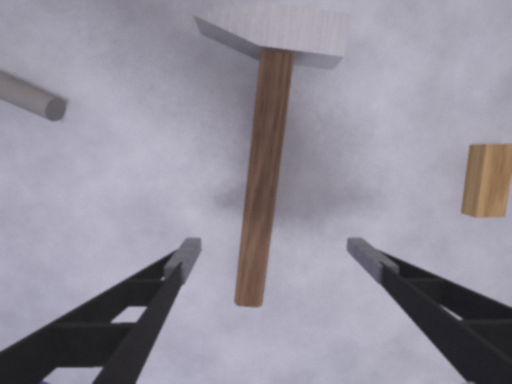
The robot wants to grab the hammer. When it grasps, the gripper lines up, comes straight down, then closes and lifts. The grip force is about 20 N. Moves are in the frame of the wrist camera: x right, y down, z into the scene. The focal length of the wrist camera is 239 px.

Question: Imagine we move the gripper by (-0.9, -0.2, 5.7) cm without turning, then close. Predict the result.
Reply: The fingers miss it, and close on air.

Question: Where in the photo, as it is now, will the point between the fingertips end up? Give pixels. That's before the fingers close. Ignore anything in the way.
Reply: (257, 226)
